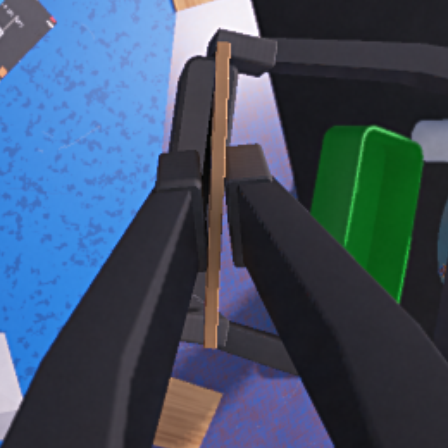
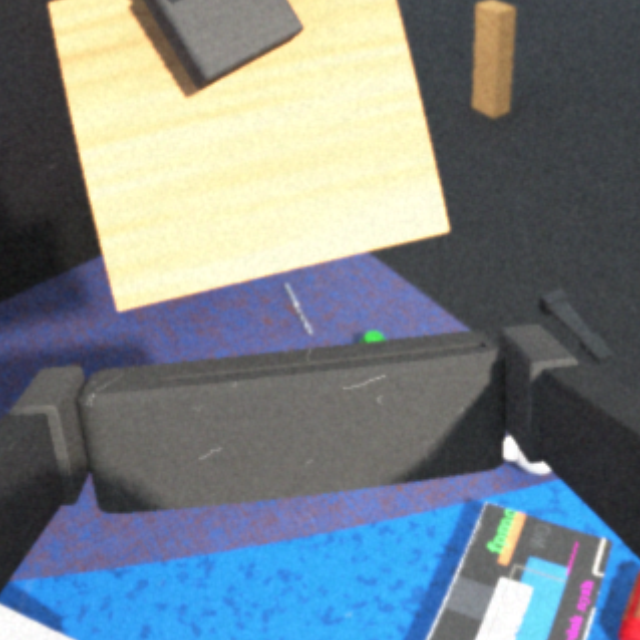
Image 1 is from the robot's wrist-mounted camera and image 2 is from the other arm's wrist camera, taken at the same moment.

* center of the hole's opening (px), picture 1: (208, 164)
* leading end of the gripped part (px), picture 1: (214, 179)
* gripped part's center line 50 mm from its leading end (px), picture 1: (216, 193)
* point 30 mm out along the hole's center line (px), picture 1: (221, 157)
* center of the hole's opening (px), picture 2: (325, 362)
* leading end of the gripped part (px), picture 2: (287, 269)
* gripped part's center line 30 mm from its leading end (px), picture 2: (252, 118)
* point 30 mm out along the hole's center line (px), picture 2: (313, 214)
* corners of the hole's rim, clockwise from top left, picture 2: (159, 377), (482, 341), (487, 346), (157, 382)
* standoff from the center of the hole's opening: 1.97 cm
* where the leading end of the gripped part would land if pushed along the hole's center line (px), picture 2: (295, 365)
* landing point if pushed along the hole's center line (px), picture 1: (206, 181)
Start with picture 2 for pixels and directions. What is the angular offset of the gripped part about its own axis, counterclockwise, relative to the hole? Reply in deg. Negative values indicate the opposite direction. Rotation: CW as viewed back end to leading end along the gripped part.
5
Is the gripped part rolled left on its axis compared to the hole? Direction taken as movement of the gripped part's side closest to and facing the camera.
no
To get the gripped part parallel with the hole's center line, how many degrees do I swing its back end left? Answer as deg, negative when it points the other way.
-8
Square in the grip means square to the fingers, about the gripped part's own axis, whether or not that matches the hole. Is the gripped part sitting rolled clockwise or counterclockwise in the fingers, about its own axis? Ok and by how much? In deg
clockwise, 8°
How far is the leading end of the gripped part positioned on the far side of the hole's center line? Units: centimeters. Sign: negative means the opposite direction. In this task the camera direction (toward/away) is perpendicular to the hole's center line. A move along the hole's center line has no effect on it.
-0.05
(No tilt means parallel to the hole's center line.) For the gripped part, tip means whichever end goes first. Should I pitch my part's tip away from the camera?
Yes.
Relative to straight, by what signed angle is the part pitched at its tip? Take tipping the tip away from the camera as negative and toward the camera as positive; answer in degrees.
+6°
